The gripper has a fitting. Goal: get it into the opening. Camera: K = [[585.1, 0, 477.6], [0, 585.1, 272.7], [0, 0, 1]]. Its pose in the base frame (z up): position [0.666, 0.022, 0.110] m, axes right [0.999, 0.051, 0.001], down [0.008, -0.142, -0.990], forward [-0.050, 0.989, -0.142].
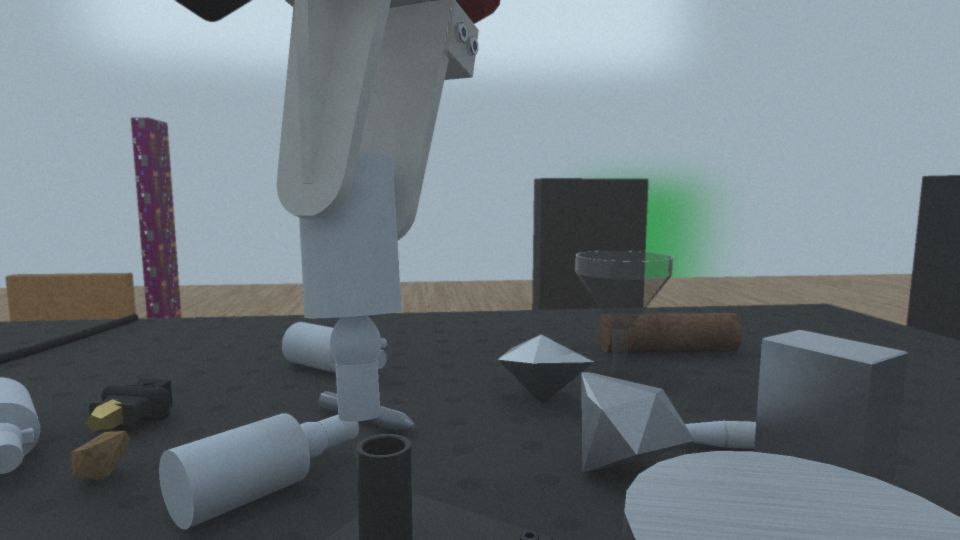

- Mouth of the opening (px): (383, 445)
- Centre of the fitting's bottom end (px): (359, 416)
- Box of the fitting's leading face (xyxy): [339, 412, 379, 421]
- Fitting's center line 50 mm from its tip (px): (349, 235)
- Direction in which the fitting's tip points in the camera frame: [0.06, 1.00, -0.01]
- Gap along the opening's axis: 9.8 mm
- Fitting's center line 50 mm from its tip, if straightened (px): (354, 235)
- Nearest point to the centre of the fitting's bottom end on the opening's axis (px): (383, 412)
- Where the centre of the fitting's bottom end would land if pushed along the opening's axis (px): (360, 450)

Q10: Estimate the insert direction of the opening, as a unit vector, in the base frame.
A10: [0.00, 0.00, -1.00]

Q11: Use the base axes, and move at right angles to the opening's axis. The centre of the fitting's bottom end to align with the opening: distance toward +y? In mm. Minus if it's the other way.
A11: 3.7

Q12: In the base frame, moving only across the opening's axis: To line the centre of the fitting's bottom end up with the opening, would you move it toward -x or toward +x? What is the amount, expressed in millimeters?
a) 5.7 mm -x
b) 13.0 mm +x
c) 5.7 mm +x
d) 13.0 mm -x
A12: c

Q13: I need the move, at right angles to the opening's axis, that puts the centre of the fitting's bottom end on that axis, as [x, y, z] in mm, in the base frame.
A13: [5.7, 3.7, 0.0]

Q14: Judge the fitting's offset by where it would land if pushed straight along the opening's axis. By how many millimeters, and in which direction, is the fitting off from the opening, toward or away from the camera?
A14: 2.3 mm toward the camera

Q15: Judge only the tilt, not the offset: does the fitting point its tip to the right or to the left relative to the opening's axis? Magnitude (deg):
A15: Right, 1.7 degrees

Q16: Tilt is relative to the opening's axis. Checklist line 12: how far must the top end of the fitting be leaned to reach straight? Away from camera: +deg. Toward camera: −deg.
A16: -9.3°

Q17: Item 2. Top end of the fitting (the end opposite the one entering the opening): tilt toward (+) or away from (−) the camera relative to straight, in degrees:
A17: -9.3°
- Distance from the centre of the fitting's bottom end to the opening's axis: 6.8 mm
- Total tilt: 9.4 degrees
